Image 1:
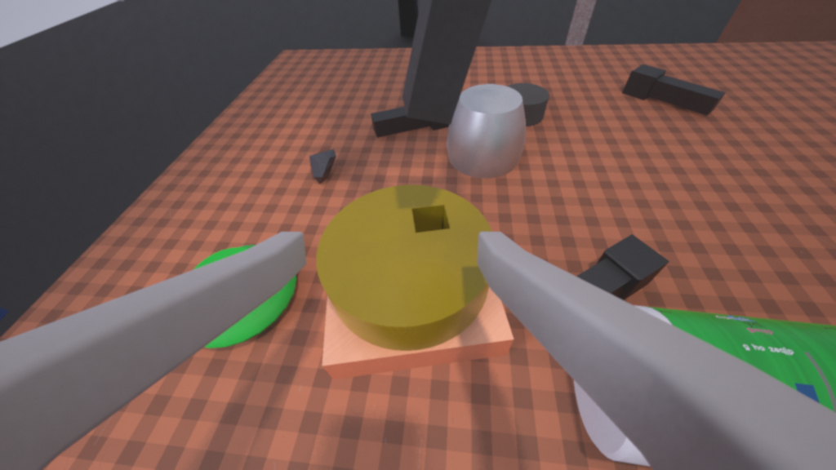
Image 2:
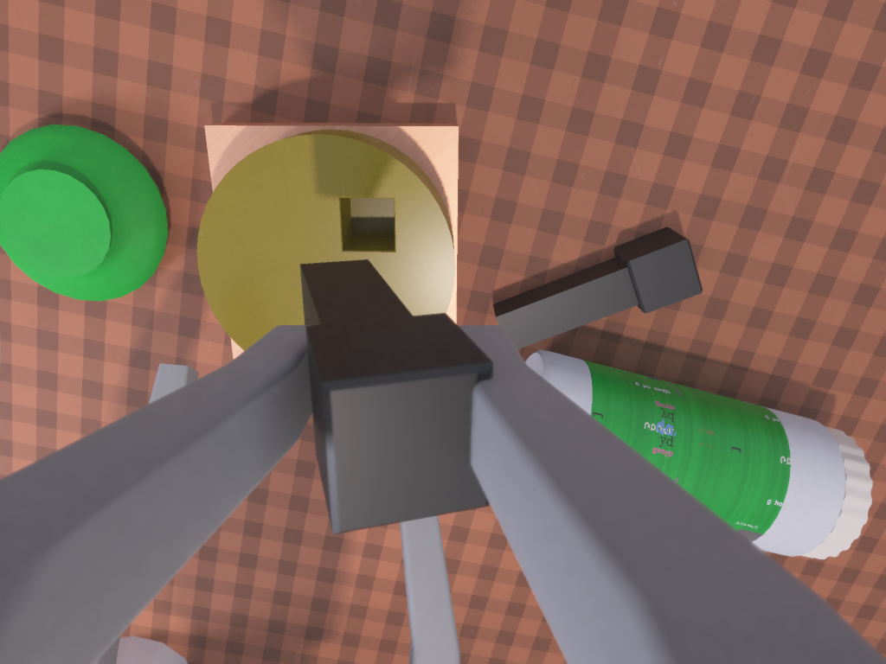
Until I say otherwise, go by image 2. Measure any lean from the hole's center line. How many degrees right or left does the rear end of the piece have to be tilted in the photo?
16.4° left.

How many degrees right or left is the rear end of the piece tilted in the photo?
16.4° right.

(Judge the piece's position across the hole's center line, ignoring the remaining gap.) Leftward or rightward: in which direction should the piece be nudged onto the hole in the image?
Rightward

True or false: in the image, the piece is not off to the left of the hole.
False

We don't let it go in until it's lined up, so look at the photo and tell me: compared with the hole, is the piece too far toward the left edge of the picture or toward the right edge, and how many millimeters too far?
Toward the left edge, 1.1 mm

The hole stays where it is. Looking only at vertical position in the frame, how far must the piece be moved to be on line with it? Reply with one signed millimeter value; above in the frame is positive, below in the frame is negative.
+4.7 mm

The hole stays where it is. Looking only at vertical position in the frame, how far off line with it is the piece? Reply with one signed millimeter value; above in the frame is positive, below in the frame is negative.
-4.7 mm

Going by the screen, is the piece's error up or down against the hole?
The error is down on the screen.
